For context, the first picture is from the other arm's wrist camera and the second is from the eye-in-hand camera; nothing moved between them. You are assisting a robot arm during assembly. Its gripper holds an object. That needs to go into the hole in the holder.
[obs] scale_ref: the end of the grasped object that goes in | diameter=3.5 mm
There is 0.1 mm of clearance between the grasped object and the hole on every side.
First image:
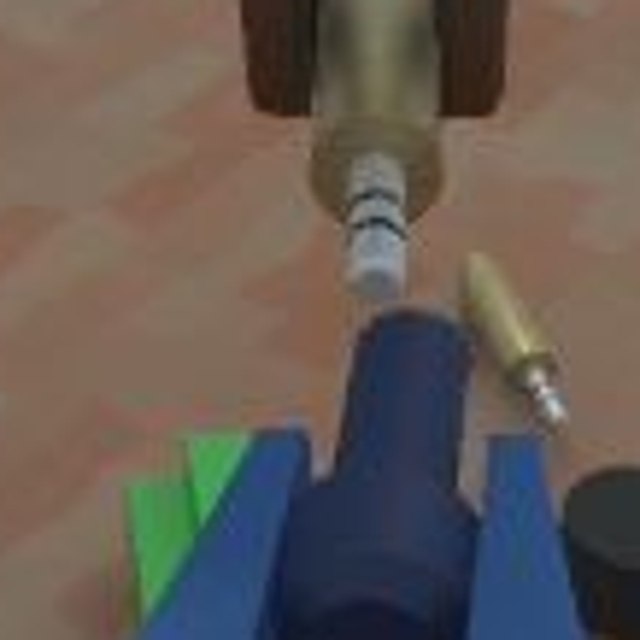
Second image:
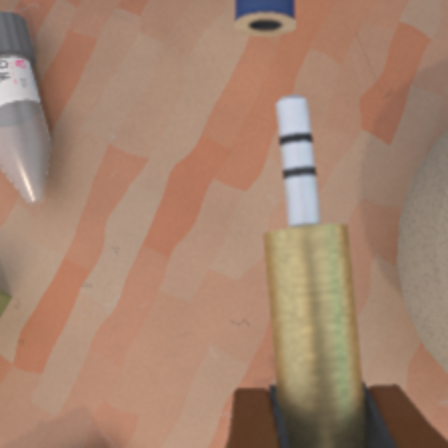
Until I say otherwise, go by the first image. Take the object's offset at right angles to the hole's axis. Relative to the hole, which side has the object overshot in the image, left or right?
Left
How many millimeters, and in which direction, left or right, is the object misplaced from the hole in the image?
3 mm, left
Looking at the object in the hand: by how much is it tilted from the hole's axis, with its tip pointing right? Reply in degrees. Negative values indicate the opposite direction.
5
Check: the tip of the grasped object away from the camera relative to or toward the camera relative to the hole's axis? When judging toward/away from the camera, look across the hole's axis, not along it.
away
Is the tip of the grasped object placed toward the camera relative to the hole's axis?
no
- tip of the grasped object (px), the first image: (376, 285)
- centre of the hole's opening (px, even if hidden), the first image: (411, 356)
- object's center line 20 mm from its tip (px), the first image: (376, 130)
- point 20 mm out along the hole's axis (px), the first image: (435, 184)
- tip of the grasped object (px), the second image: (291, 97)
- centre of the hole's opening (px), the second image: (265, 25)
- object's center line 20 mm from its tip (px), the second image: (310, 288)
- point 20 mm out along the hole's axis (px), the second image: (266, 209)
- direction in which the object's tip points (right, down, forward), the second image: [-0.09, -0.98, 0.18]
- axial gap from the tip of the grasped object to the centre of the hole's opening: 8 mm
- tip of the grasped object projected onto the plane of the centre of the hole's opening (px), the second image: (289, 26)
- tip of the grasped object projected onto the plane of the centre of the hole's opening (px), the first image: (363, 360)
